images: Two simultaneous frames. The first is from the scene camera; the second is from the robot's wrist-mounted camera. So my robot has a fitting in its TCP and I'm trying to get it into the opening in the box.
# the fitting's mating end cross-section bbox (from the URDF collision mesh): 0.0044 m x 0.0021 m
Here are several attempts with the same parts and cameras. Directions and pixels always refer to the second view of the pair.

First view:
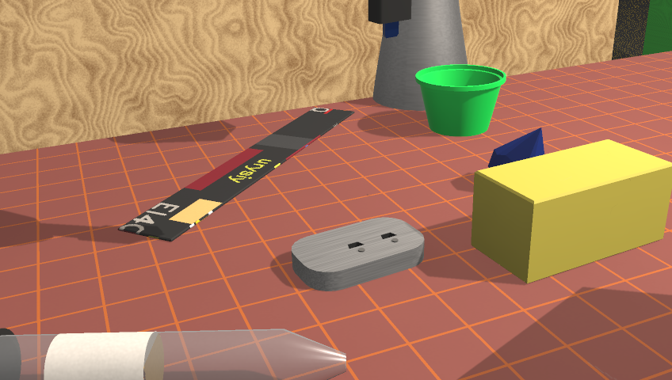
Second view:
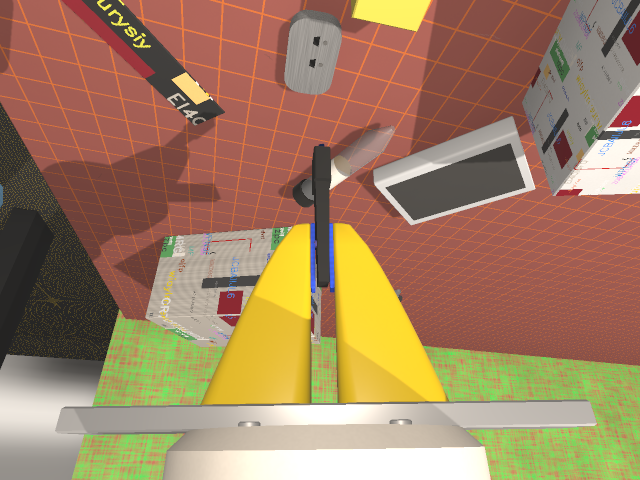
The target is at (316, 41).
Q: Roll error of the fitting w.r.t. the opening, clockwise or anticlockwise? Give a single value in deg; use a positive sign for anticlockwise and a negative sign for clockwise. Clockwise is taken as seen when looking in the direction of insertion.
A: 4

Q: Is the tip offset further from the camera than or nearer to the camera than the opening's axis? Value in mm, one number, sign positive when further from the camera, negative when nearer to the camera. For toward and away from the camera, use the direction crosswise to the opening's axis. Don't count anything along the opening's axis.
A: 1.3

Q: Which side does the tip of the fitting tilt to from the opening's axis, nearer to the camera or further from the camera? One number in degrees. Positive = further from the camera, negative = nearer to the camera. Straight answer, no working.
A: -1

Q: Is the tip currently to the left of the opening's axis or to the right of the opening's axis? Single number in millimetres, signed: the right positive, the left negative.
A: 3.2
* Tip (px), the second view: (320, 146)

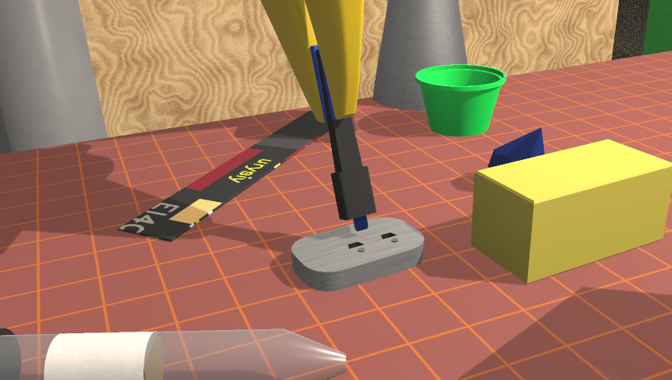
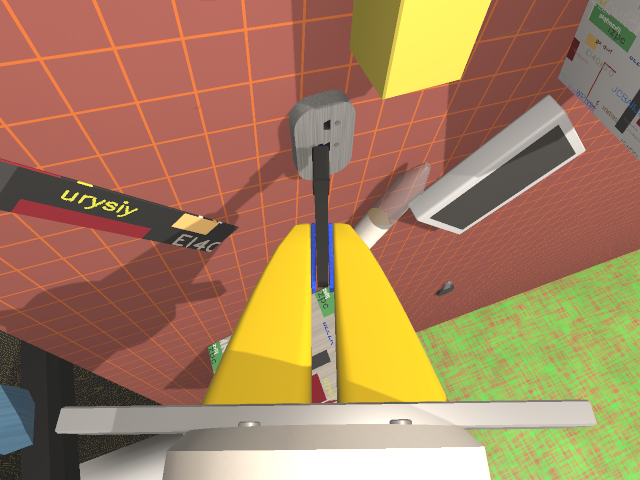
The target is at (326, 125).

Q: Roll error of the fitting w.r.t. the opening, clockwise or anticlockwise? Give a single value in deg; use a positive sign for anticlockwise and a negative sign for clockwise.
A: 0

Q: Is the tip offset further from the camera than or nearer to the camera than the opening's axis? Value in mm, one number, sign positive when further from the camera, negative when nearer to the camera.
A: 5.9

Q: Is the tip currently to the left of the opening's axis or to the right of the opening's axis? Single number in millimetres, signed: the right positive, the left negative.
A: -5.6
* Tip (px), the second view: (320, 146)

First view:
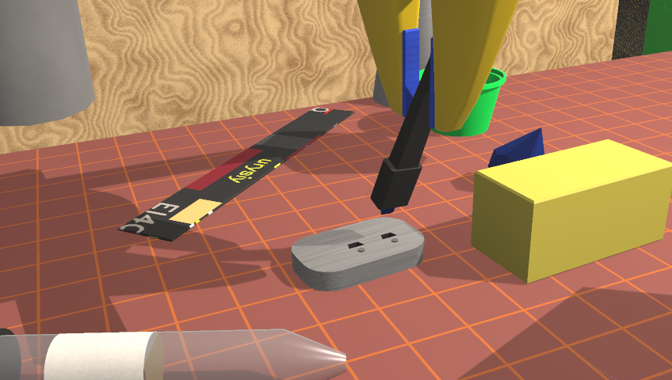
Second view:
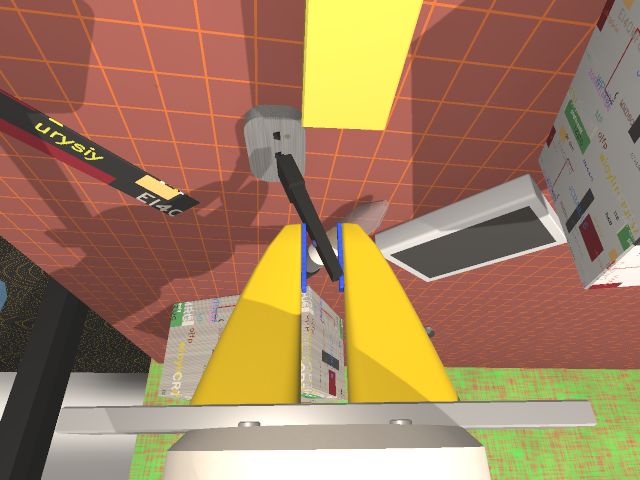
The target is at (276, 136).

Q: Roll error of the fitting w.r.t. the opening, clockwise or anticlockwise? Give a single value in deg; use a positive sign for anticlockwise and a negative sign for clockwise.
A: 1

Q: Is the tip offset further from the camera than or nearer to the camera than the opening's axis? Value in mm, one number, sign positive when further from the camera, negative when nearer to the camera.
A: 1.9

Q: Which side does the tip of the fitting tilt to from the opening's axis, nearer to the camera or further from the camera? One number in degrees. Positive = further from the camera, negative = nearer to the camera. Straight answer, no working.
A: 9

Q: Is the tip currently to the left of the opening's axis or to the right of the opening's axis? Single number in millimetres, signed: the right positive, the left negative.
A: 2.1
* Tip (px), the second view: (281, 157)
